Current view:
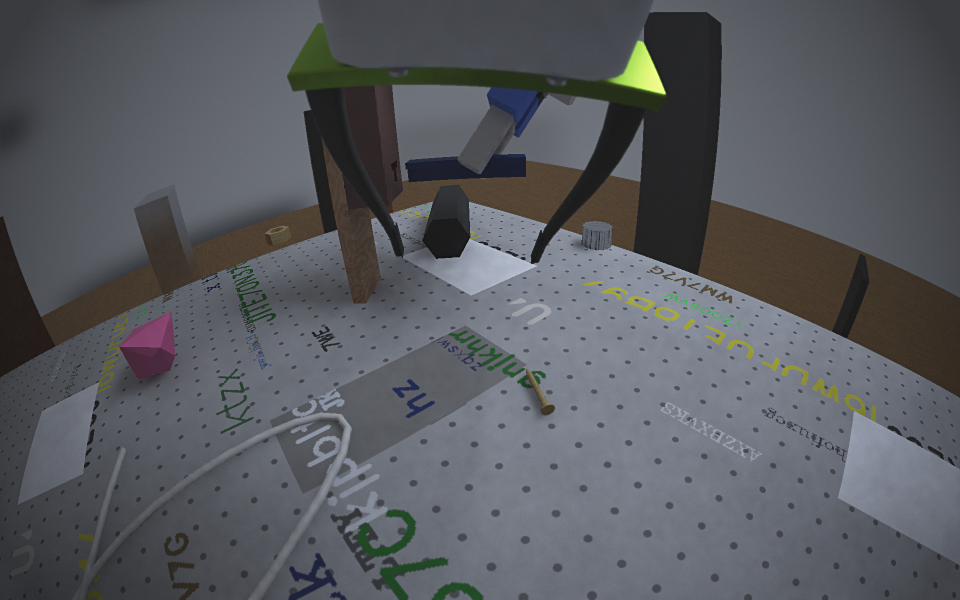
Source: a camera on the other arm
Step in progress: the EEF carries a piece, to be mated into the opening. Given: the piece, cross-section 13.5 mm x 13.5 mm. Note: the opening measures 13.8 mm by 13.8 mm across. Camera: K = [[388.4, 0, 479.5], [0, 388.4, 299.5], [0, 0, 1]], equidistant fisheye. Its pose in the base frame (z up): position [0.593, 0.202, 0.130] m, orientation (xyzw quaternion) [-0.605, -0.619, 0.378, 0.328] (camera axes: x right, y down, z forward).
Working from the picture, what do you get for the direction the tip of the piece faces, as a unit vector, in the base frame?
[0.00, -1.00, 0.00]

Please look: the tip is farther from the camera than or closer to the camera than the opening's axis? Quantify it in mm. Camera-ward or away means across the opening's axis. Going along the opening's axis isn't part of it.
Hard to tell from this view: somewhere between 3.0 mm closer and 8.0 mm farther. A closer look or another angle would help.

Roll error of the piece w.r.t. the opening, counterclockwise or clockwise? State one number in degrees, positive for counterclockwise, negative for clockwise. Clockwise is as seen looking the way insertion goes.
0

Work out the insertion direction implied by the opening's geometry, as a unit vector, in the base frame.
[0.00, -1.00, 0.00]

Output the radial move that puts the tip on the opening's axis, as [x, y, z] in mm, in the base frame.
[0.0, 0.0, 0.0]

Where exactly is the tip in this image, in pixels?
(408, 171)

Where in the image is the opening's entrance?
(395, 172)

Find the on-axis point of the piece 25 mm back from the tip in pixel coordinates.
(446, 168)

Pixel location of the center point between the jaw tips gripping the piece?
(471, 171)

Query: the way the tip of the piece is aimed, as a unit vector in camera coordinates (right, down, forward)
[-1.00, 0.02, 0.07]

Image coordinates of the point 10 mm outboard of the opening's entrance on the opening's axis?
(409, 171)

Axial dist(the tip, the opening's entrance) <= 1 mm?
No

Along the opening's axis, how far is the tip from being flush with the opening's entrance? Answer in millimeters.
9.1 mm

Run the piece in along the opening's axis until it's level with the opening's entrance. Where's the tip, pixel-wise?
(395, 172)
